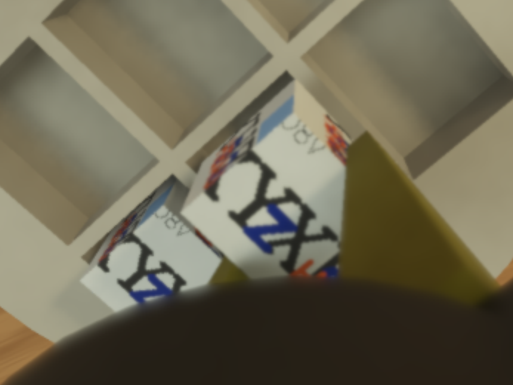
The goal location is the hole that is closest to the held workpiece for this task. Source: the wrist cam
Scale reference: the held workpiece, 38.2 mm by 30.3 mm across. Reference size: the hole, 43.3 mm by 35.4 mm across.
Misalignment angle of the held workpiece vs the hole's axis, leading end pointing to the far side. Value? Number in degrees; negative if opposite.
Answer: -0.2

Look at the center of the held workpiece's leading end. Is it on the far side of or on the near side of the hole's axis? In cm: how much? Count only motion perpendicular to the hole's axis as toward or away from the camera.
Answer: Near side, 0.35 cm

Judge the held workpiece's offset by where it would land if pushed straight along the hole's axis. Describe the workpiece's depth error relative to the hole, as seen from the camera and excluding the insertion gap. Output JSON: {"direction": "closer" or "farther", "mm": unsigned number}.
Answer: {"direction": "closer", "mm": 3.5}

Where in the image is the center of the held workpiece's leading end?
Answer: [302, 177]

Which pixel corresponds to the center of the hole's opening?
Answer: [293, 177]

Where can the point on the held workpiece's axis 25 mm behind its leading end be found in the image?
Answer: [302, 221]

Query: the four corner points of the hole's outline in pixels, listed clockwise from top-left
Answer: [184, 162], [286, 69], [400, 191], [299, 273]

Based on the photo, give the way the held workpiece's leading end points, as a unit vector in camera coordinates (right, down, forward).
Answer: [0.00, -0.31, 0.95]

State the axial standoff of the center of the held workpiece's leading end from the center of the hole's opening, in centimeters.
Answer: 0.90 cm

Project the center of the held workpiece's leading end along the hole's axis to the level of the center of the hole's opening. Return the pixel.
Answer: [302, 164]
